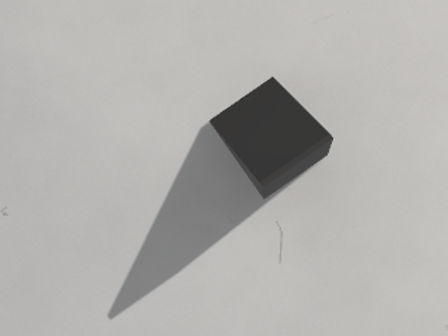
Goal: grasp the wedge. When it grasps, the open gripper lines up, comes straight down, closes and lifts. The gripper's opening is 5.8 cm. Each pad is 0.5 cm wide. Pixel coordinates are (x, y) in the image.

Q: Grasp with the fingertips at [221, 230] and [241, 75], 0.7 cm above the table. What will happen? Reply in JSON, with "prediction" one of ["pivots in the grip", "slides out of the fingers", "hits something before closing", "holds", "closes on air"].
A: {"prediction": "slides out of the fingers"}
